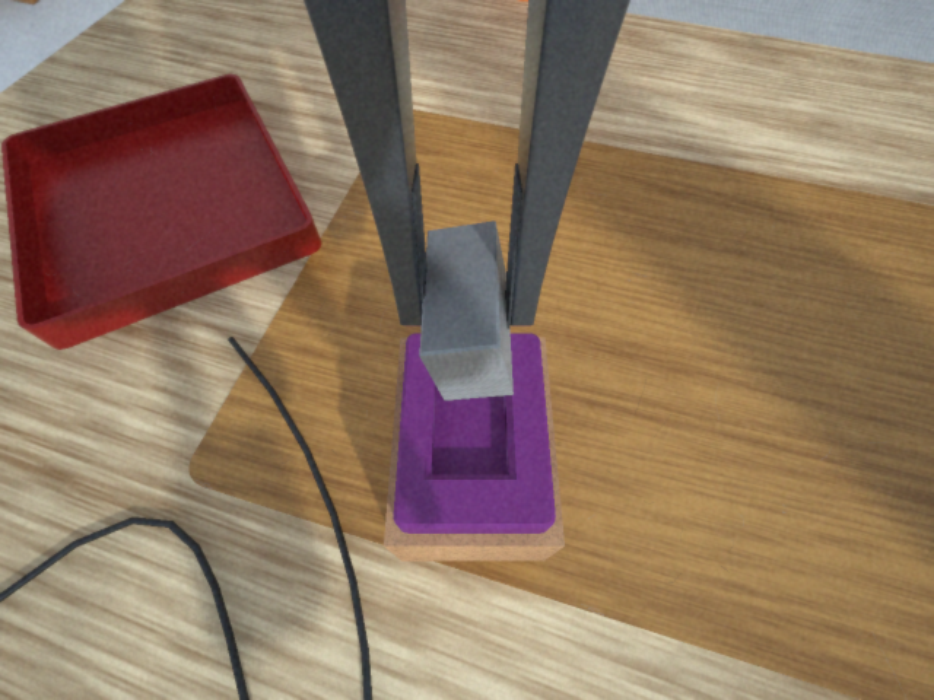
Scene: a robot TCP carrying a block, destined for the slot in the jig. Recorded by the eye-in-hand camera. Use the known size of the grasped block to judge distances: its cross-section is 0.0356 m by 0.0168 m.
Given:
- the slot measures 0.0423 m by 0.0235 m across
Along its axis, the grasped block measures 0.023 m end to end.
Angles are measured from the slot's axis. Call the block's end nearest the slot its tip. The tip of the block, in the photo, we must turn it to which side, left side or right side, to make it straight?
left
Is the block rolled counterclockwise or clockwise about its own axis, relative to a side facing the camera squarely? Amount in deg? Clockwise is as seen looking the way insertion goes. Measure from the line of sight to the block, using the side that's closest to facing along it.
clockwise, 15°
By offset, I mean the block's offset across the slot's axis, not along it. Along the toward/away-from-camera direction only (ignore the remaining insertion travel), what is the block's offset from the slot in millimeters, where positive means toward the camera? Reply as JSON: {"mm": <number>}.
{"mm": -5.2}
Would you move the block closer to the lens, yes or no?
Yes
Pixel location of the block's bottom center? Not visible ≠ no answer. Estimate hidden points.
(478, 336)
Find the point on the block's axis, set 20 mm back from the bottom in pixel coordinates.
(462, 289)
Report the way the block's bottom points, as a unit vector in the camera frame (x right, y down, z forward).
[0.20, 0.51, 0.84]
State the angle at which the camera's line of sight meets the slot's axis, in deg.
22°
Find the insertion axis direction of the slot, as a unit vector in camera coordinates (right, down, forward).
[0.00, 0.49, 0.87]
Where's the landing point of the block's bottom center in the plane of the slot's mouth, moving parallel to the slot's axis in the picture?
(476, 392)
